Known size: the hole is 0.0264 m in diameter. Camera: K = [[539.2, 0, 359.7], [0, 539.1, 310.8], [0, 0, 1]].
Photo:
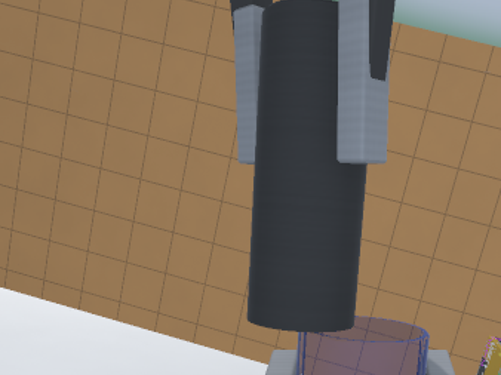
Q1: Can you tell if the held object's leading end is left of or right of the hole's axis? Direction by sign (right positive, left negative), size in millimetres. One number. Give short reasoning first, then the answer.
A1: Tip at [301, 321], hole at [364, 327]
Gap along the axis ≈ 2.1 mm
Pushed straight in, it lands at [300, 331]
Its miss has a component of 63.2 px left
Scale that way ≈ 4.7 px/mm
Offset = 63.2 / 4.7 = 13.4 mm
So: -13.4
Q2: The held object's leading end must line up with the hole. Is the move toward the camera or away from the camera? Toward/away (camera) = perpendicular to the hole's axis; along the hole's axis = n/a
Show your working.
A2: Tip at [301, 321], hole at [364, 327]
Gap along the axis ≈ 2.1 mm
Pushed straight in, it lands at [300, 331]
Its miss has a component of 7.7 px toward the camera
Scale that way ≈ 0.95 px/mm
Offset = 7.7 / 0.95 = 8.1 mm
So: away
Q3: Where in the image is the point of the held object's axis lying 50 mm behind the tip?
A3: [318, 62]
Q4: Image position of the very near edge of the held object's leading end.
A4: [296, 331]
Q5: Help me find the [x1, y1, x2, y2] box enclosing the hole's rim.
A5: [304, 316, 423, 341]
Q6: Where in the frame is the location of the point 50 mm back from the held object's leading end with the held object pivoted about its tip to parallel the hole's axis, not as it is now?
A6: [316, 62]
